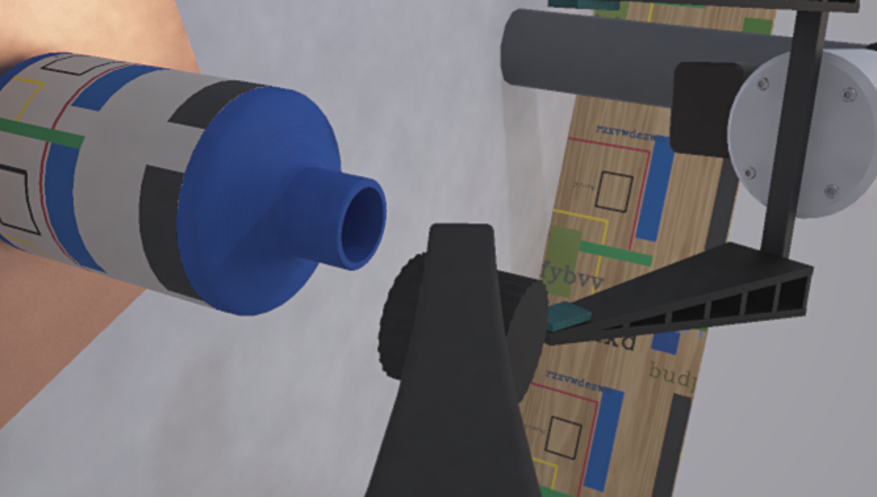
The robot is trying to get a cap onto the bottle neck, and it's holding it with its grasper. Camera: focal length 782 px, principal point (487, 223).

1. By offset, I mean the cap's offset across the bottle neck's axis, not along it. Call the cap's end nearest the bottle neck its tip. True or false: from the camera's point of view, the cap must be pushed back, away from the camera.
True

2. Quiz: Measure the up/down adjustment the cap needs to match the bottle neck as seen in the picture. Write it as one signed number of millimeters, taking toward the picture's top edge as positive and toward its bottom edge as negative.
+16 mm

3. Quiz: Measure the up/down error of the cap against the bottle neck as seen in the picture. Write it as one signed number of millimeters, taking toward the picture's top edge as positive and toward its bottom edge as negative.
-16 mm

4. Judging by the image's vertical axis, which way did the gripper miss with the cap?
Down
